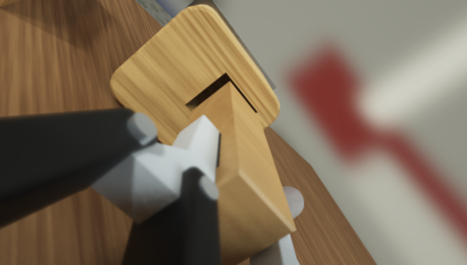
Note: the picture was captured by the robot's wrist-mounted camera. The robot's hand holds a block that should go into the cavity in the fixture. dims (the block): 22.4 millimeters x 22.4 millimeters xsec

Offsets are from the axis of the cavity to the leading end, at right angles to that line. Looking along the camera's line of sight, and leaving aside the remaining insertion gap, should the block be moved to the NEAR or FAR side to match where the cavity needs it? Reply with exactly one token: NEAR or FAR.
NEAR
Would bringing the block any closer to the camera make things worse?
No
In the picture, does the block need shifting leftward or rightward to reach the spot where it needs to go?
It needs shifting leftward.
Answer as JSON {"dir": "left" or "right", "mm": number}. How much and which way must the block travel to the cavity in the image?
{"dir": "left", "mm": 1.8}
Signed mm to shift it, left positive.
1.8 mm
